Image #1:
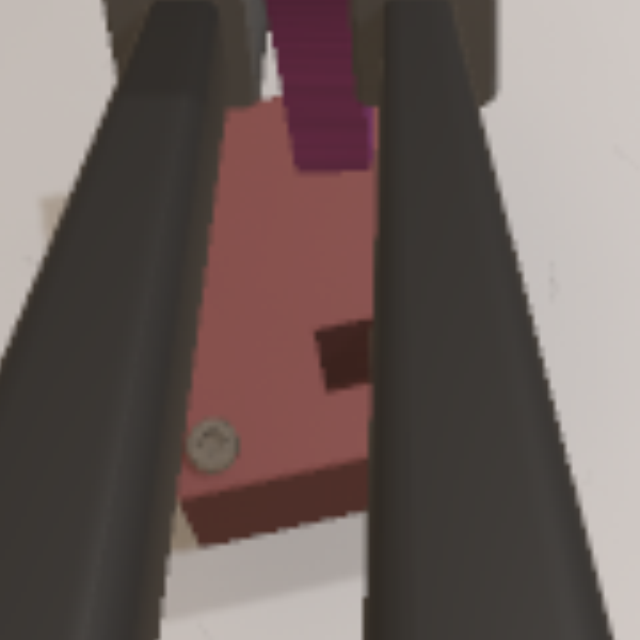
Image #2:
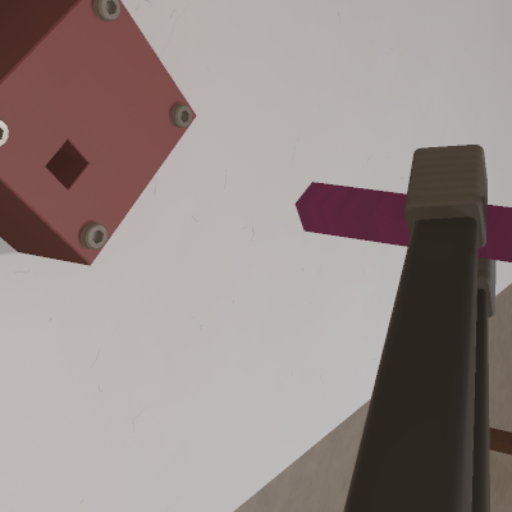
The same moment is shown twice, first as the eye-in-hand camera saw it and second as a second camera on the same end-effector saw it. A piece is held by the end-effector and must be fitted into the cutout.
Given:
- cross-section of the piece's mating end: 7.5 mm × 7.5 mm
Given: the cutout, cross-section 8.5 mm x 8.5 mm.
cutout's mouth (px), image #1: [351, 353]
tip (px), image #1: [334, 137]
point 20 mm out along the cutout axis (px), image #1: [343, 297]
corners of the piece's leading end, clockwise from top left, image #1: [298, 104], [372, 103], [371, 171], [295, 172]
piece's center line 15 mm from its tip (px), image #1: [325, 64]
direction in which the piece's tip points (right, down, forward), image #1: [0.03, 0.56, 0.83]
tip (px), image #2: [308, 206]
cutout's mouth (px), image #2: [68, 164]
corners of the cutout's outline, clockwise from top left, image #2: [68, 139], [89, 163], [68, 189], [45, 166]
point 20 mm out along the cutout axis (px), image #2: [136, 174]
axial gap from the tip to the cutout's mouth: 65.1 mm
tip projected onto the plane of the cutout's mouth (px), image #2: [68, 172]
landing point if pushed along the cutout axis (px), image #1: [364, 361]
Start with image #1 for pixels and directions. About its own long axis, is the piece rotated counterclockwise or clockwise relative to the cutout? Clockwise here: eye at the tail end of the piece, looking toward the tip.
clockwise
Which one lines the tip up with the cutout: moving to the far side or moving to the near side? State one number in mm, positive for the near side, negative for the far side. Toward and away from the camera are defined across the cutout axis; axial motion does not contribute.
-1.3
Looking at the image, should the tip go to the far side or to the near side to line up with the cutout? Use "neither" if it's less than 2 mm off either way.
neither
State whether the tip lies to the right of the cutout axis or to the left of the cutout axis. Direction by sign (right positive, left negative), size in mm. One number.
1.5
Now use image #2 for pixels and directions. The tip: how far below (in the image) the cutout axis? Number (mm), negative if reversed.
1.9
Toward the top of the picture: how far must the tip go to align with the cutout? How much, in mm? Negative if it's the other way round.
1.9
